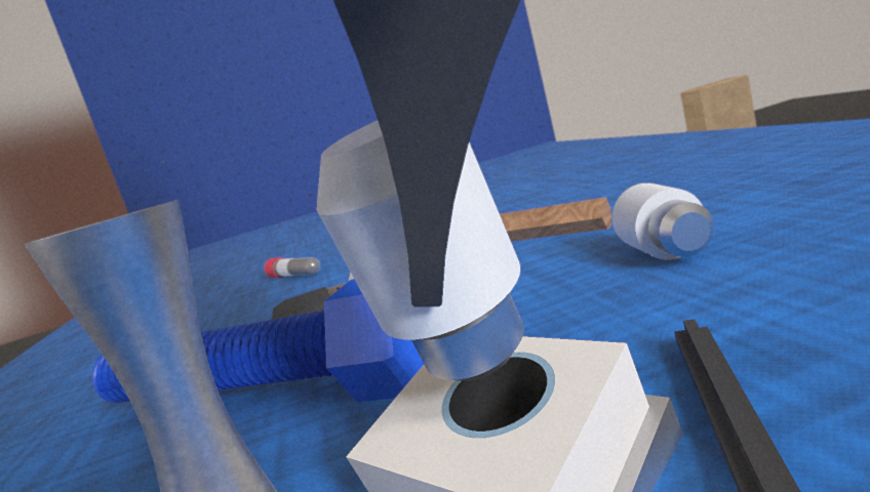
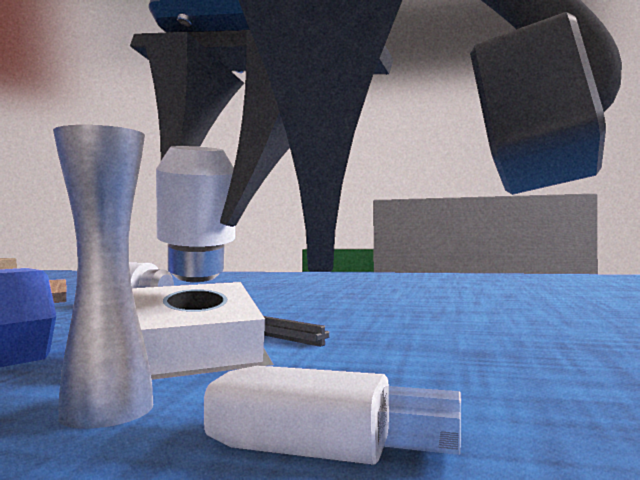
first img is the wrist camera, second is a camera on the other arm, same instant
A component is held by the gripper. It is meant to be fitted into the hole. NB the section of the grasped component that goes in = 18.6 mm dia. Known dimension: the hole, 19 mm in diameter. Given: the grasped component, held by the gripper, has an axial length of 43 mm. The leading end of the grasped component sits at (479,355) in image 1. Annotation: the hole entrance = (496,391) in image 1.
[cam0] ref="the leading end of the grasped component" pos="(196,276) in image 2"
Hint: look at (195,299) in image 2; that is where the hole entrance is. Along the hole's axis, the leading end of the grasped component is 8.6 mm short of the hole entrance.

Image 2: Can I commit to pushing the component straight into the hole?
Yes. It's lined up and straight, so slide it straight in.
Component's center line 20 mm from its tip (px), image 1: (433,261)
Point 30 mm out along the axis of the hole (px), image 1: (430,253)
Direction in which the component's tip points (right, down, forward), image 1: [0.41, 0.84, 0.35]
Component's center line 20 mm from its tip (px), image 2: (196,219)
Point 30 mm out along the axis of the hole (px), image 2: (196,215)
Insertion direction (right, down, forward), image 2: [-0.07, 0.97, 0.23]
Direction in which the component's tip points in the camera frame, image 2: [-0.07, 0.97, 0.23]
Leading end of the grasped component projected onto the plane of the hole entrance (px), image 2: (195,299)
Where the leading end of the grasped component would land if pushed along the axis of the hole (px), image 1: (496,391)
